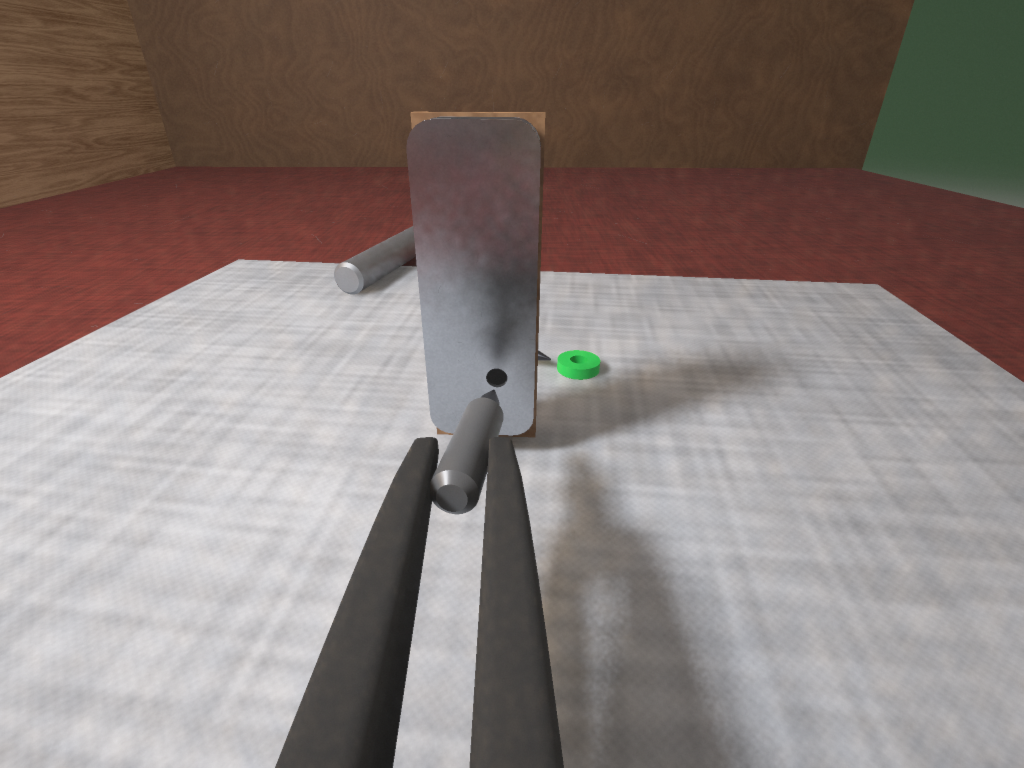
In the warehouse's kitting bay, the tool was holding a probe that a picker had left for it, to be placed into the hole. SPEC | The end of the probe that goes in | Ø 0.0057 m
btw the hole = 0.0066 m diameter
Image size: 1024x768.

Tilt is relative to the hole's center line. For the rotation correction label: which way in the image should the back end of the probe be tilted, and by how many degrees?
Right, 5°
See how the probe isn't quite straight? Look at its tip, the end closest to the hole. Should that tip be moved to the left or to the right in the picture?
Left
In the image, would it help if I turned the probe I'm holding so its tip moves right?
No
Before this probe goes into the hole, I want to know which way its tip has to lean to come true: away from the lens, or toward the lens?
Toward the lens
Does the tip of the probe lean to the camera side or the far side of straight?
It leans to the far side, by 7°.
